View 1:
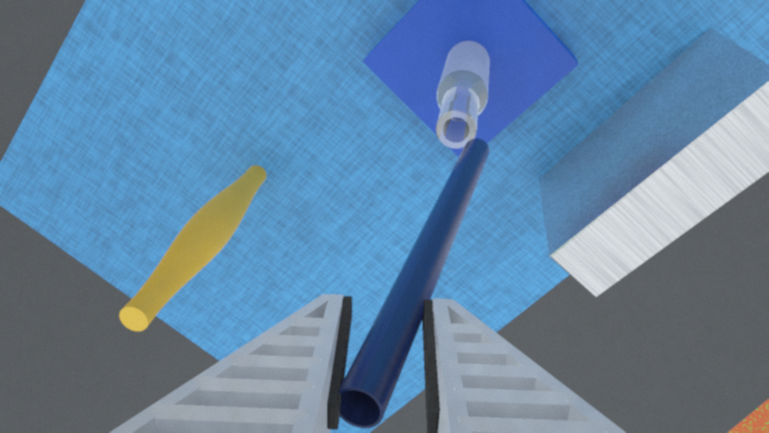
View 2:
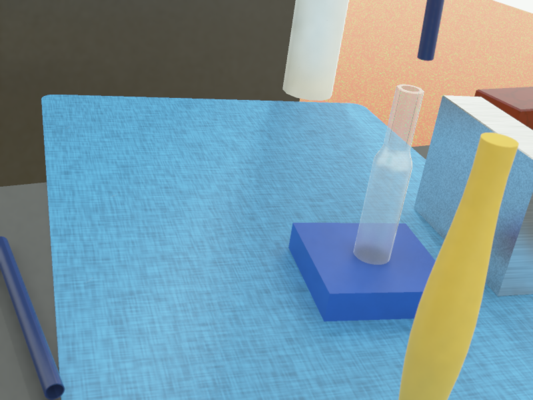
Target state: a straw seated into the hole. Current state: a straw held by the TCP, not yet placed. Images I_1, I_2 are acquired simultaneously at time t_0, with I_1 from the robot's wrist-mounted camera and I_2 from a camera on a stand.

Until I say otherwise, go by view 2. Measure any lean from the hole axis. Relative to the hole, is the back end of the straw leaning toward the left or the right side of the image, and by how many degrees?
Toward the left side, 3 degrees
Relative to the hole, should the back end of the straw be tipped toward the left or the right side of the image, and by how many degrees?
Toward the right side, 3 degrees
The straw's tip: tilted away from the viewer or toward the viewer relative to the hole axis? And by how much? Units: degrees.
away, 6°
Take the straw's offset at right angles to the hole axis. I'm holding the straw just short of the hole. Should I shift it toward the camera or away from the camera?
I should shift it toward the camera.
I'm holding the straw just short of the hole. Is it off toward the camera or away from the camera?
It's off away from the camera.
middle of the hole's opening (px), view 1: (456, 130)
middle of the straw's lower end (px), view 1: (476, 150)
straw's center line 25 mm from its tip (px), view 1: (463, 179)
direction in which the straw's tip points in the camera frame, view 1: [0.27, -0.44, 0.86]
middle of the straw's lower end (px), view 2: (425, 57)
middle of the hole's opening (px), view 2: (410, 88)
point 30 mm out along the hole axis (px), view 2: (424, 29)
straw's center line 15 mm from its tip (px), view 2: (430, 28)
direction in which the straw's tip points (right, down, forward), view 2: [-0.05, 0.85, 0.53]
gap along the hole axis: 15.0 mm
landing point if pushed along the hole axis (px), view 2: (418, 86)
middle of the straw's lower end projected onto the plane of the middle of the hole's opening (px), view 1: (478, 134)
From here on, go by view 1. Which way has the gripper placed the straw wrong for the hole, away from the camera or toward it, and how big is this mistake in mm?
Away from the camera, 0.9 mm.
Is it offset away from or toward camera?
Away
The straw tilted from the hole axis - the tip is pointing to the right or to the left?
right
